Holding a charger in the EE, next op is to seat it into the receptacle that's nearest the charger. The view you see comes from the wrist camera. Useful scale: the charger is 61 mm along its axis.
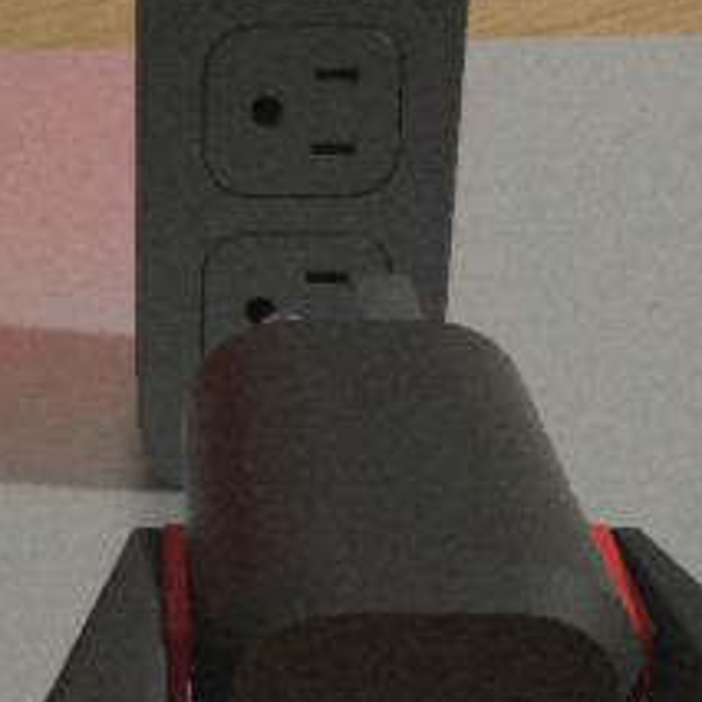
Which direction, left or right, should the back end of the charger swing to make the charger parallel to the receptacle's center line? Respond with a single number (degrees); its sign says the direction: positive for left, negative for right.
0

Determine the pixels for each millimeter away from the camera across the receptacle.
5.8

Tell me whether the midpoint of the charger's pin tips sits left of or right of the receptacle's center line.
left

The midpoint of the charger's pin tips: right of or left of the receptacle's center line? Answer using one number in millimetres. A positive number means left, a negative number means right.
3.3

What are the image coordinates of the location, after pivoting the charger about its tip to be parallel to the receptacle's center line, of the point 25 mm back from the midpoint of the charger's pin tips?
(361, 450)

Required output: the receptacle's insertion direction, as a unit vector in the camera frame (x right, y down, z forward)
[0.00, -0.32, 0.95]

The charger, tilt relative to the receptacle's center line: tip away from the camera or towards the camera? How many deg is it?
0°

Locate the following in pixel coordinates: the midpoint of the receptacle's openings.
(302, 113)

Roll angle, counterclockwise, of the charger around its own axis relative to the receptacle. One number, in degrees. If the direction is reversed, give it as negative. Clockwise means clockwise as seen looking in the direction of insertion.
0

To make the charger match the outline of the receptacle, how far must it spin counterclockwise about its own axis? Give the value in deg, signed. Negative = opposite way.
0

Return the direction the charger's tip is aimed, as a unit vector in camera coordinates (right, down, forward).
[0.00, -0.32, 0.95]

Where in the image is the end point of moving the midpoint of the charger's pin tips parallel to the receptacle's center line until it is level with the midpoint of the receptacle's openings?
(281, 114)

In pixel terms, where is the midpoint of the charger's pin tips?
(332, 328)

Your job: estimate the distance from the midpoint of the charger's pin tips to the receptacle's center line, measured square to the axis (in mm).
3.3
